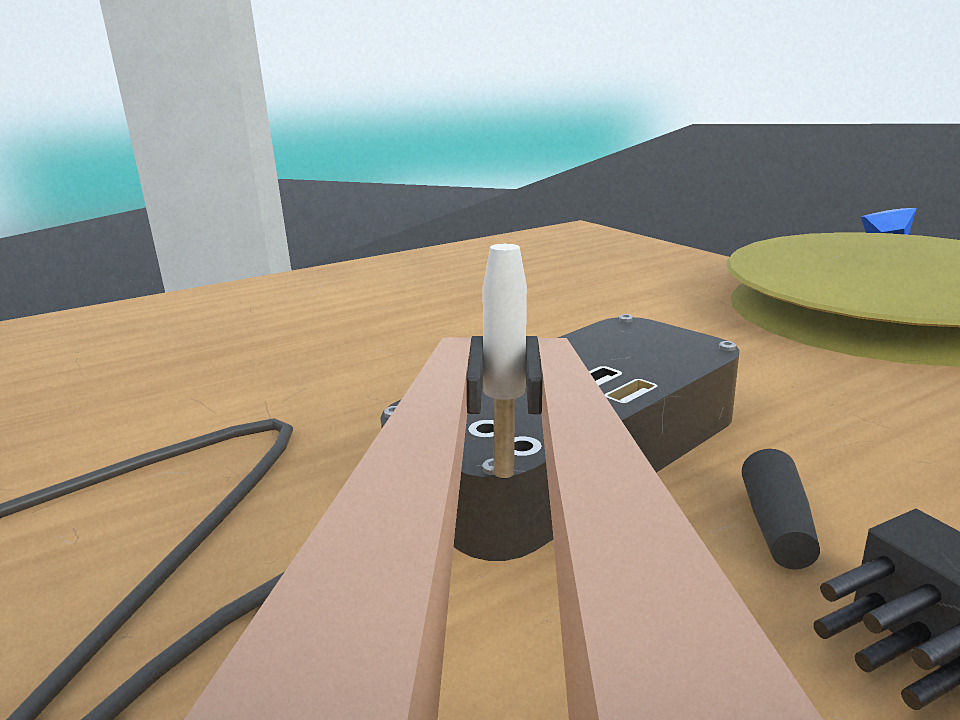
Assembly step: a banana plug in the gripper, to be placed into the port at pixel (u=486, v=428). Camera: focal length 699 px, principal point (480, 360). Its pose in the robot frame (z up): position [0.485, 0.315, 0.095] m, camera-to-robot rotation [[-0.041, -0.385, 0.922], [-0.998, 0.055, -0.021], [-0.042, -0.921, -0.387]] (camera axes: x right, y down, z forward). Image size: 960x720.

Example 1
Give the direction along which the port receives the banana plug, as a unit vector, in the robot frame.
[0.00, 0.00, -1.00]
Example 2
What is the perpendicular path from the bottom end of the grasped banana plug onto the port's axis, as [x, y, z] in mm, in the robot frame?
[21.8, 2.4, 0.0]
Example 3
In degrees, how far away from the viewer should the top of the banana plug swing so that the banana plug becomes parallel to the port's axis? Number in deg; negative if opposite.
-1
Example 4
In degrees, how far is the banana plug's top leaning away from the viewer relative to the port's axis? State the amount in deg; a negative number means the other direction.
1
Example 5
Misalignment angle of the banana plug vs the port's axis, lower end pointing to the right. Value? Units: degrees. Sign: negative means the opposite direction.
-2
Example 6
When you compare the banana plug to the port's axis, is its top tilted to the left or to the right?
right
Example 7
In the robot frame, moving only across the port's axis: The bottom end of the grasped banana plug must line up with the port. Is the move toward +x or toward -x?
+x
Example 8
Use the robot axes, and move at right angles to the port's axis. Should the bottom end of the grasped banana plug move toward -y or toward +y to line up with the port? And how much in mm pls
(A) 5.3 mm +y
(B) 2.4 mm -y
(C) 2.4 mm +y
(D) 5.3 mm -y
C
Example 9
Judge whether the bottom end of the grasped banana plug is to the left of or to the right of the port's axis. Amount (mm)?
3.2 mm right
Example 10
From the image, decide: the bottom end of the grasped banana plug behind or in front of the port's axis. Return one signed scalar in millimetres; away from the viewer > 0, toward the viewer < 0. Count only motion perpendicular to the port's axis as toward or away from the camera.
-21.6
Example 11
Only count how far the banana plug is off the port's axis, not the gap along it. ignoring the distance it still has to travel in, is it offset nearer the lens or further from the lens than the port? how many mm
nearer the lens, 21.6 mm
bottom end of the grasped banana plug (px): (504, 475)
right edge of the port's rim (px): (497, 428)
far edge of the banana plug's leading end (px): (503, 471)
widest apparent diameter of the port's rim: 21 px
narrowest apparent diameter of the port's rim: 10 px
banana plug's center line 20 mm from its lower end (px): (504, 380)
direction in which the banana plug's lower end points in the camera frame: [0.01, 0.93, 0.37]
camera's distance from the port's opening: 15.7 cm
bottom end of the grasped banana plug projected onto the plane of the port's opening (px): (504, 480)
